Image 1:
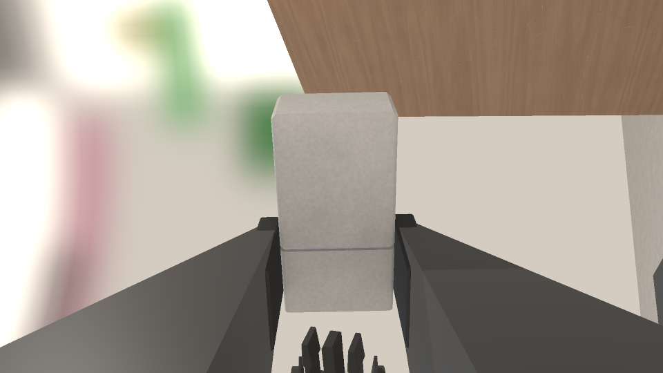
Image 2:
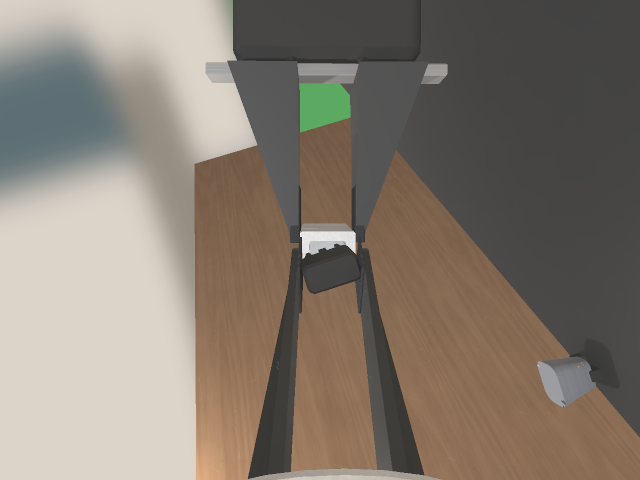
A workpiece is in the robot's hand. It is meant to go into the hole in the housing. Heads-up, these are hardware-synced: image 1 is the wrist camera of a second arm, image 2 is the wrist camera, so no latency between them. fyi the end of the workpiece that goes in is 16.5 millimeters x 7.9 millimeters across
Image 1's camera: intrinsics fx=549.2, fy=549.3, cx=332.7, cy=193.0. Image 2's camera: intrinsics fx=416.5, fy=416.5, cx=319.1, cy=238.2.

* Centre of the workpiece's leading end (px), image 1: [331, 338]
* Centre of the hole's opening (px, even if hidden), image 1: [338, 290]
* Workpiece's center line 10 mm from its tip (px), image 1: [334, 367]
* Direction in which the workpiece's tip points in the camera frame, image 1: [-0.08, -0.90, -0.42]
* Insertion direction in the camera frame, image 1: [-0.02, -0.91, -0.42]
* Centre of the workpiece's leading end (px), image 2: [324, 256]
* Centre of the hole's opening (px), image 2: [327, 250]
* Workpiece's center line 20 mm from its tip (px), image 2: [328, 264]
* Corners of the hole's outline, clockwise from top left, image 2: [309, 240], [346, 240], [346, 259], [309, 259]
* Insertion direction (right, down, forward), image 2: [-0.02, -0.12, 0.99]
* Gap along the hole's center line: 16.4 mm
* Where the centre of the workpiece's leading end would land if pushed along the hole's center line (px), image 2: [323, 251]
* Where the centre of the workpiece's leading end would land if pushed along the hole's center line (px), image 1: [329, 289]
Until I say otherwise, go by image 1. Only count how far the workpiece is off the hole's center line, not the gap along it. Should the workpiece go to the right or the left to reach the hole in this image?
The right
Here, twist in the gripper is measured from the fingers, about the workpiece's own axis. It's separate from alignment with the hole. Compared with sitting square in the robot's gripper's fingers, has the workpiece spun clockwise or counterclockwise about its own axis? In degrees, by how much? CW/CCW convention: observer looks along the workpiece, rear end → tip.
17 degrees counterclockwise
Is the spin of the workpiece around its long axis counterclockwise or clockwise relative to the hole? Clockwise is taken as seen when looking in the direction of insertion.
Counterclockwise
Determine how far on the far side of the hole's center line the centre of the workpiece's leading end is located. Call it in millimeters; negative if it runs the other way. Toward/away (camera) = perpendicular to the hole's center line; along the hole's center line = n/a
+0.6
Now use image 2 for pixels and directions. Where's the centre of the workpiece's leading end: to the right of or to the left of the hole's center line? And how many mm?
2.2 mm left
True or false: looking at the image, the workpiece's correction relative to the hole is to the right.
True
